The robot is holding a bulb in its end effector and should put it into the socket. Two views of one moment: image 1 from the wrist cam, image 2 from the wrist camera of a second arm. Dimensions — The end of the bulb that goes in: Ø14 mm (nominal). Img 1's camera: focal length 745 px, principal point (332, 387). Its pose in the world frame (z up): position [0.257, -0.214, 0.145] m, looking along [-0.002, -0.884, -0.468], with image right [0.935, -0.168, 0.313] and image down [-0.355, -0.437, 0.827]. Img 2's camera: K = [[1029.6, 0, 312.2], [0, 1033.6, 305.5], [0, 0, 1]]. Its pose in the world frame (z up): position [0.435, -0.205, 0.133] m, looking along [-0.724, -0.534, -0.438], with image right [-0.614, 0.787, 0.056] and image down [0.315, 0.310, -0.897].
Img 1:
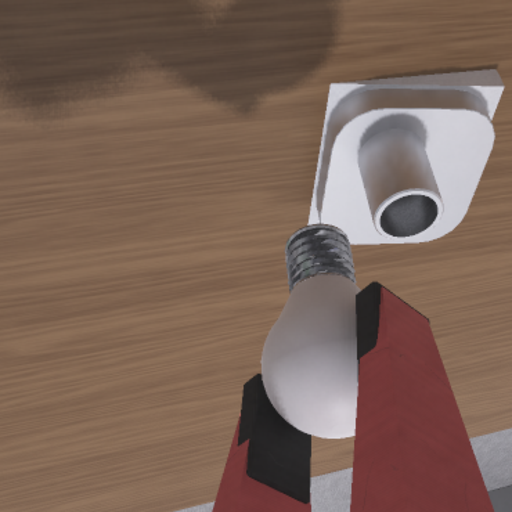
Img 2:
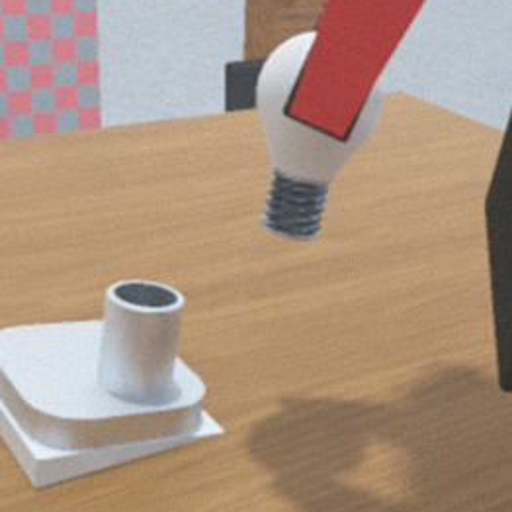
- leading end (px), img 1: (317, 245)
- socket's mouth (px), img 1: (408, 216)
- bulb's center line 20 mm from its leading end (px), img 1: (327, 321)
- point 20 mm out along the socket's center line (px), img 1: (427, 279)
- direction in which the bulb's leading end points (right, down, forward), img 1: [-0.11, -0.85, 0.52]
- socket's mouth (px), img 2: (146, 294)
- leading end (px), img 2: (288, 231)
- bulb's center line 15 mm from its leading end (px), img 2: (303, 167)
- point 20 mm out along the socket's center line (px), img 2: (157, 210)
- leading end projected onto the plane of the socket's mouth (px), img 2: (274, 308)
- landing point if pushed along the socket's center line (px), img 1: (303, 181)
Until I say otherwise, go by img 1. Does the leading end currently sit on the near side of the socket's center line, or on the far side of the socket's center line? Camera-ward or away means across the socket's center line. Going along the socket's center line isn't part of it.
near side
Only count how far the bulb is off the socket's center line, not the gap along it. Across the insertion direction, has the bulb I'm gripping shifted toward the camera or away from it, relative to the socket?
It has shifted toward the camera.
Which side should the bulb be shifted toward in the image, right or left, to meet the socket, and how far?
Right, 21.7 mm
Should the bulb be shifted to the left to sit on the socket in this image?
No
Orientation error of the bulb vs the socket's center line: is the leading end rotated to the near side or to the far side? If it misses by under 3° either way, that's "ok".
ok
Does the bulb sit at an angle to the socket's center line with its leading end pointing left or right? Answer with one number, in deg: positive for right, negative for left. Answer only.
3
